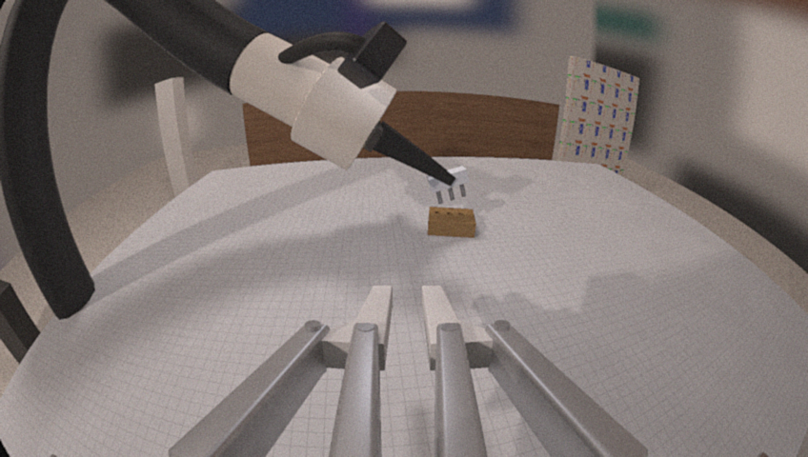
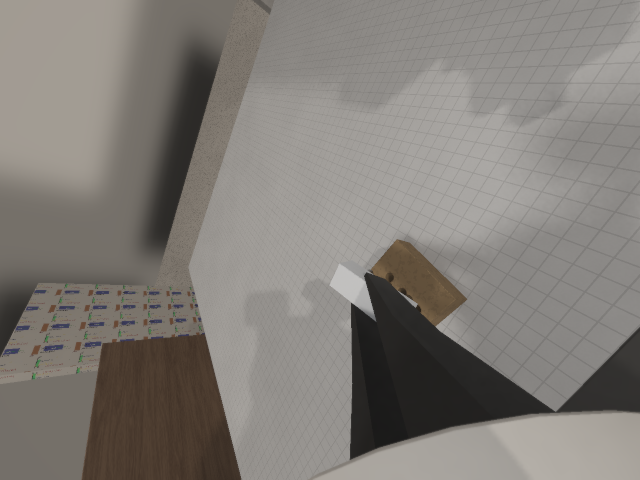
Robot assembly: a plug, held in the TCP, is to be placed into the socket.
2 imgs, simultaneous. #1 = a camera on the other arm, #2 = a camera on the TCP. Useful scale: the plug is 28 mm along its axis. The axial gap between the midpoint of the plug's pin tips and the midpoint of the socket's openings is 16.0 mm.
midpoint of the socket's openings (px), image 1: (449, 212)
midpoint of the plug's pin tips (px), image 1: (452, 199)
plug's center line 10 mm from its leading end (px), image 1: (450, 190)
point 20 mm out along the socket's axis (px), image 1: (451, 194)
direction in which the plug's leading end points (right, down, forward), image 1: [0.27, 0.86, 0.43]
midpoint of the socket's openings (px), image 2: (401, 292)
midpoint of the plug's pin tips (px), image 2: (387, 285)
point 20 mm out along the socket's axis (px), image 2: (381, 292)
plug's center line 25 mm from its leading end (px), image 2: (367, 295)
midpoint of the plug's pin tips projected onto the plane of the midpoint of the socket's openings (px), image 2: (403, 286)
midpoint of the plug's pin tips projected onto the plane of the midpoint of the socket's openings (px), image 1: (451, 214)
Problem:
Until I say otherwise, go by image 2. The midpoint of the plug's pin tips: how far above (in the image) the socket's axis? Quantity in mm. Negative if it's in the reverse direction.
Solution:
3.6
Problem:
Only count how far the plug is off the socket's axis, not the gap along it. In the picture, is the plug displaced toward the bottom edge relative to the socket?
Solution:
No
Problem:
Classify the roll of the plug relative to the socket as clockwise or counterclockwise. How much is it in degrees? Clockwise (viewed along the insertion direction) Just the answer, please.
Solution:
counterclockwise, 12.8 deg
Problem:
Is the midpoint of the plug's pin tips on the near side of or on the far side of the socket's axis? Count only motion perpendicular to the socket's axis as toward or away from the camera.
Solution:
near side
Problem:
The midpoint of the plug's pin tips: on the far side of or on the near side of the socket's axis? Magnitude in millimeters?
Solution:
near side, 1.7 mm
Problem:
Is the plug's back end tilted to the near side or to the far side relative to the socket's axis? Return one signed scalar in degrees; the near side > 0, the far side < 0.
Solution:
11.6
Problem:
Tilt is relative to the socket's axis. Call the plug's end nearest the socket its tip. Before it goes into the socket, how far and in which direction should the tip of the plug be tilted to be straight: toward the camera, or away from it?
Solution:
11.6° toward the camera
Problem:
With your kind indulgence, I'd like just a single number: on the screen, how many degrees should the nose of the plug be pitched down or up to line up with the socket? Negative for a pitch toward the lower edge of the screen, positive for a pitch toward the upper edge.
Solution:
-11.8°
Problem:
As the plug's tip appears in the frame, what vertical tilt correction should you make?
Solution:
Tip tilted down
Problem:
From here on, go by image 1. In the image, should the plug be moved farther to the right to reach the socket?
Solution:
No
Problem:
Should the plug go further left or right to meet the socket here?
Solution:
left
